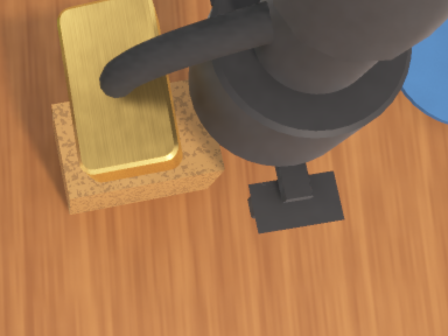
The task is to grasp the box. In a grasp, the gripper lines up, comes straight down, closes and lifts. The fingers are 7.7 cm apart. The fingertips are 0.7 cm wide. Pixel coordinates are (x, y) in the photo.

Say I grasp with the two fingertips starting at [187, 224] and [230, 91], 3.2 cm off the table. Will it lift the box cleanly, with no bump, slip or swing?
No
